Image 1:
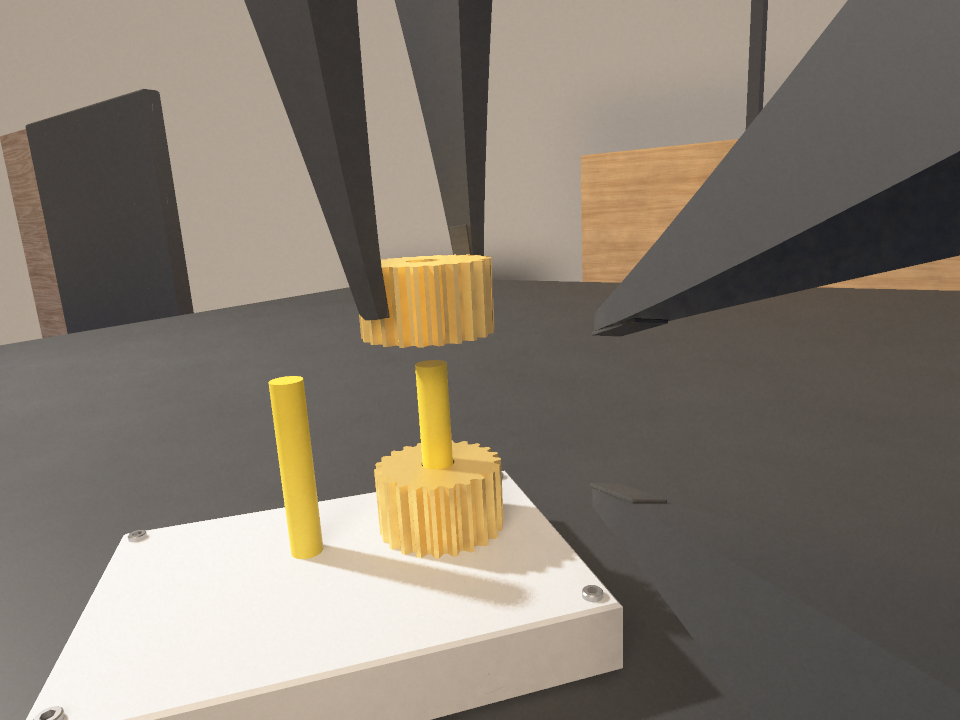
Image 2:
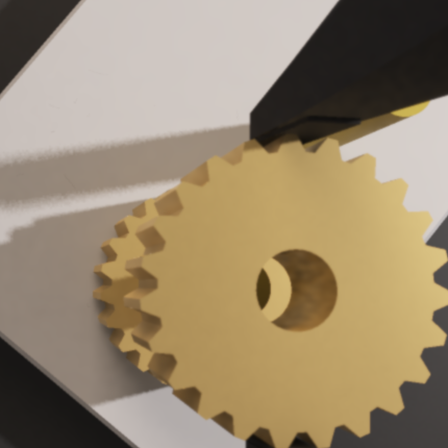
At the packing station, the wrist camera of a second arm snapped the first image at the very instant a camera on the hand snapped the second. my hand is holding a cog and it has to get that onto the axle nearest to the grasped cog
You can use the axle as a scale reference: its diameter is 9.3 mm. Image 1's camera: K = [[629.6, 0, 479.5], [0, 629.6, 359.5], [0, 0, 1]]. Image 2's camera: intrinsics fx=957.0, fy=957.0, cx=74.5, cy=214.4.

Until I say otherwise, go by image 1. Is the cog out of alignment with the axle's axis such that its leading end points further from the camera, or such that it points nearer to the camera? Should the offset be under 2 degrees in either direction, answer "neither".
neither
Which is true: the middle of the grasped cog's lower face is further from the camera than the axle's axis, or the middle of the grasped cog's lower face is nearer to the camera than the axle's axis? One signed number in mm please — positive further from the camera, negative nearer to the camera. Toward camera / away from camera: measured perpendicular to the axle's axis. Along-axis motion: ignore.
0.1
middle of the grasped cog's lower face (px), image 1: (428, 333)
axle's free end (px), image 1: (430, 363)
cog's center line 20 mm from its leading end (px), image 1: (423, 264)
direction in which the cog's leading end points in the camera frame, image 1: [0.05, 0.97, 0.23]
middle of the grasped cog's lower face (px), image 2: (256, 289)
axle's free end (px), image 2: (241, 288)
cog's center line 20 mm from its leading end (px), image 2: (294, 290)
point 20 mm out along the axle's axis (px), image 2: (274, 289)
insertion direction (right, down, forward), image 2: [-0.05, 0.07, 1.00]
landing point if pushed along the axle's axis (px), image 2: (242, 288)
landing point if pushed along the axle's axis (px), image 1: (430, 363)
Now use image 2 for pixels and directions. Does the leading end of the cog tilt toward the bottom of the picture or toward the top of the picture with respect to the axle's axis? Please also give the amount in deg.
down, 0.2 degrees
